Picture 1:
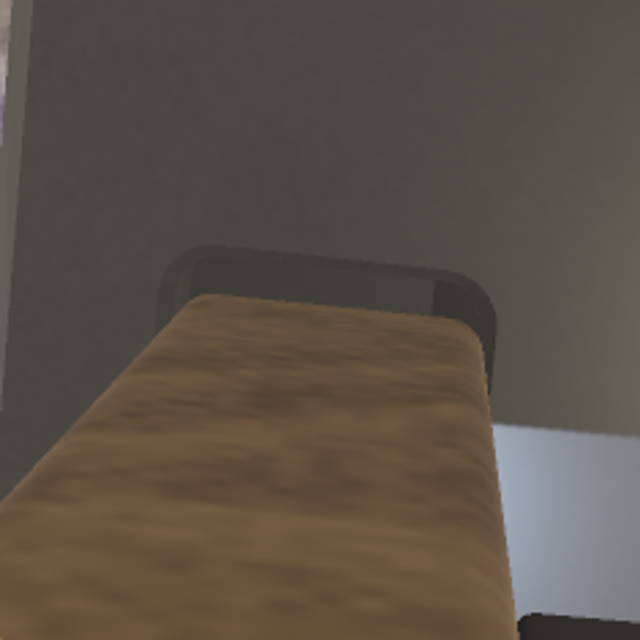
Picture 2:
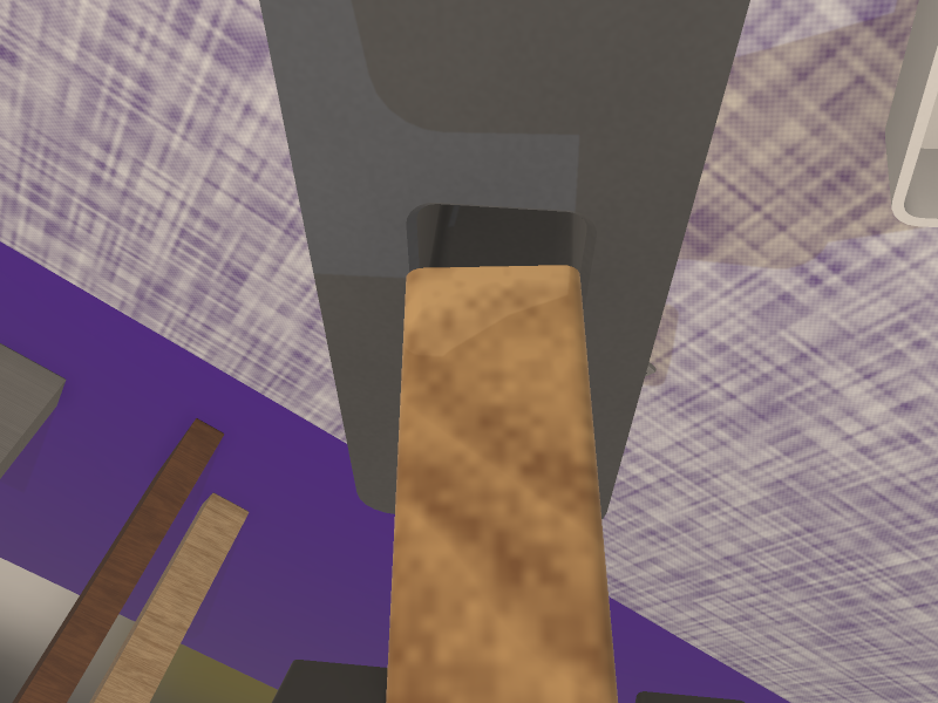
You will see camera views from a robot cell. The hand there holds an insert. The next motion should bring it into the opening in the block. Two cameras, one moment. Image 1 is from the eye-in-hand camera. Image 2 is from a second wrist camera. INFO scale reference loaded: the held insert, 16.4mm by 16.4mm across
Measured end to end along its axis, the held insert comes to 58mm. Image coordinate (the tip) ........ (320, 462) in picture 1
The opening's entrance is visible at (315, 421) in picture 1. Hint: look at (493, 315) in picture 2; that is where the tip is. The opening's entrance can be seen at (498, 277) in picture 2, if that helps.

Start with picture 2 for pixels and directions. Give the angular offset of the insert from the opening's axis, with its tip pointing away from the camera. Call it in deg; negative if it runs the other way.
-10

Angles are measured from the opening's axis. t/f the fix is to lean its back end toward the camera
true

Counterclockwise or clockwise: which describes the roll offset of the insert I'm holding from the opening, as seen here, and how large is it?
Counterclockwise, 2°.

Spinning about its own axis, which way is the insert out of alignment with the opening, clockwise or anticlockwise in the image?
It's out anticlockwise.
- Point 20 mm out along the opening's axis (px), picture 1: (318, 592)
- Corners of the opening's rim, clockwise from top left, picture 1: (177, 256), (483, 290), (454, 586), (152, 548)
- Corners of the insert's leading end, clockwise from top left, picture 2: (404, 268), (581, 264), (568, 354), (419, 357)
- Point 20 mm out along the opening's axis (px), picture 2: (484, 432)
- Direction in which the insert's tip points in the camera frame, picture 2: [0.00, -0.86, 0.51]
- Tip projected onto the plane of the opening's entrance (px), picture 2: (496, 277)
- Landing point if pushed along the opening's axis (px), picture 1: (319, 421)

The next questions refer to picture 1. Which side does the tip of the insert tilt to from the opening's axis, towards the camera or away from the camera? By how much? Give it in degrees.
10 deg away

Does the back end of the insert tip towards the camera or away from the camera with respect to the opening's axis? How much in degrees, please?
10 deg towards
